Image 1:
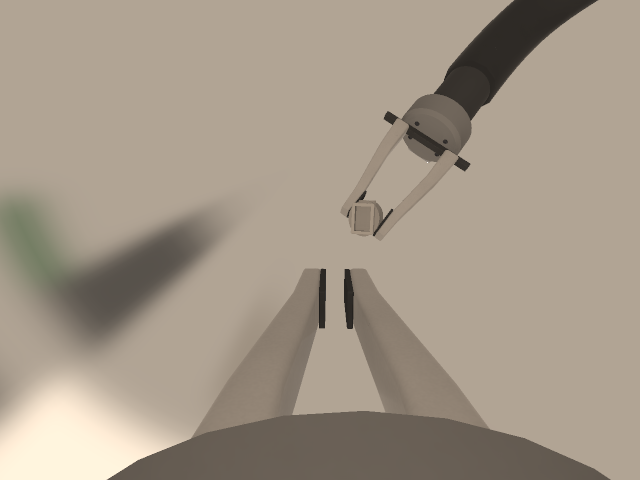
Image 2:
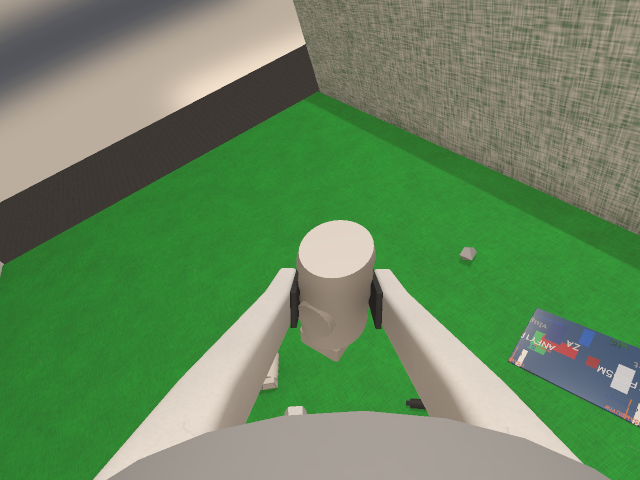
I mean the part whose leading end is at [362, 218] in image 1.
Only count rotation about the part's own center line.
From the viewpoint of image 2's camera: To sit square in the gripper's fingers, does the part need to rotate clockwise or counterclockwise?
counterclockwise

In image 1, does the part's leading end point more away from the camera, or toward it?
toward

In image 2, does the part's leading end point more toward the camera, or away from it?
away

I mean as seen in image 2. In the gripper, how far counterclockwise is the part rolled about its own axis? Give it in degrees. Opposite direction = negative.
-32

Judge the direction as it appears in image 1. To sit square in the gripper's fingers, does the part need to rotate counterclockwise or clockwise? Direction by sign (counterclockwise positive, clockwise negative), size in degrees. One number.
-32
